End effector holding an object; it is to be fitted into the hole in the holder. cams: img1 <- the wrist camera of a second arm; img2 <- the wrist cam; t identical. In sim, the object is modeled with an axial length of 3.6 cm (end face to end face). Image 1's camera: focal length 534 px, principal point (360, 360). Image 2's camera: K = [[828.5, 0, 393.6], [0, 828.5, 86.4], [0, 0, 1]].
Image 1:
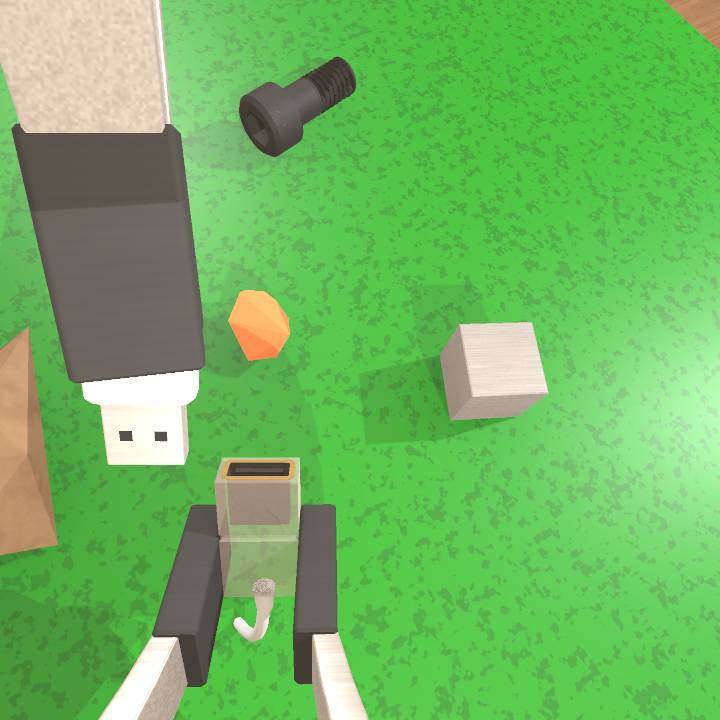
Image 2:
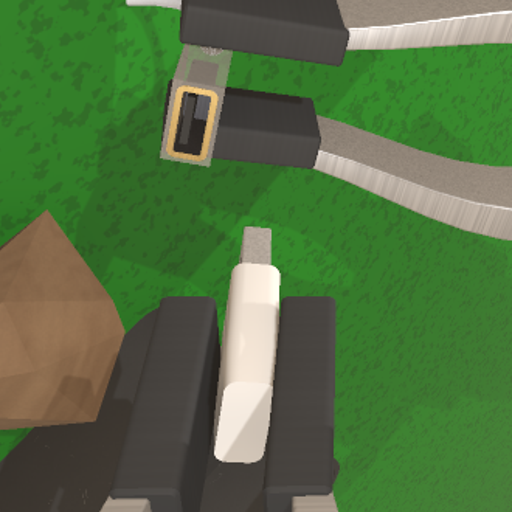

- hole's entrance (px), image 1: (258, 469)
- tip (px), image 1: (149, 457)
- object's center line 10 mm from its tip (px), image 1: (144, 405)
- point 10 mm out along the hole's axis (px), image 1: (257, 426)
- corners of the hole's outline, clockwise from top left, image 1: (230, 462), (290, 462), (288, 476), (226, 476)
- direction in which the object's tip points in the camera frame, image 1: [-0.09, 0.91, 0.41]
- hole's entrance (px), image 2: (191, 124)
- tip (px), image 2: (253, 255)
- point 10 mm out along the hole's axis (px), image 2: (183, 156)
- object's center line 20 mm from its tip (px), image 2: (248, 339)
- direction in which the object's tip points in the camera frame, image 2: [-0.12, -0.44, 0.89]
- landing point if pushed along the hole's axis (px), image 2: (258, 211)
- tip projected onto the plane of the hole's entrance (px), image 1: (157, 517)
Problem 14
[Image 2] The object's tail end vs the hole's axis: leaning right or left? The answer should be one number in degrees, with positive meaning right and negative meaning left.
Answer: 2
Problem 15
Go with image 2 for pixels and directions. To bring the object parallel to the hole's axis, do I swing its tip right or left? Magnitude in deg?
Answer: 2° right
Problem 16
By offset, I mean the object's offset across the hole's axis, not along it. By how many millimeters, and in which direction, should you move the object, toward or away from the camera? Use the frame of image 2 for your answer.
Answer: 16.3 mm toward the camera
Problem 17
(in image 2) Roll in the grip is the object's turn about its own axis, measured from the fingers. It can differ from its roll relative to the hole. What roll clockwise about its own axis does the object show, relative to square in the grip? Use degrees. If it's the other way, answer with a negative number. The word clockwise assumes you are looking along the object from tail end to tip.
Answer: 9
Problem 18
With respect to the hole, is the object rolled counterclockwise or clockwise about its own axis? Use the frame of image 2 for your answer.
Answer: counterclockwise
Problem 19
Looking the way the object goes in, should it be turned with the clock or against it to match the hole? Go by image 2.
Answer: With it
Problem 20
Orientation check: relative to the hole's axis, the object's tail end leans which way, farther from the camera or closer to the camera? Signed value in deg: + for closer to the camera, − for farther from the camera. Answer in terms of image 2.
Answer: 3
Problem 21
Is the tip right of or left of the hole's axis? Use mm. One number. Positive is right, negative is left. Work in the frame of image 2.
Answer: 13.9
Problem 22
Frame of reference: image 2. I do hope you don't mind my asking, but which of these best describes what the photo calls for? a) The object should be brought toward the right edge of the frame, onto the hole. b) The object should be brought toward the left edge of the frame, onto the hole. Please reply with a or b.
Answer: b
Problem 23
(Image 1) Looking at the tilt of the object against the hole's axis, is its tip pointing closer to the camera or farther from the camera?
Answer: farther
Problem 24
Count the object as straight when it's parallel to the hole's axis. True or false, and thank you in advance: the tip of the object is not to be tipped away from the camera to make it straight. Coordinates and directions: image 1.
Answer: True
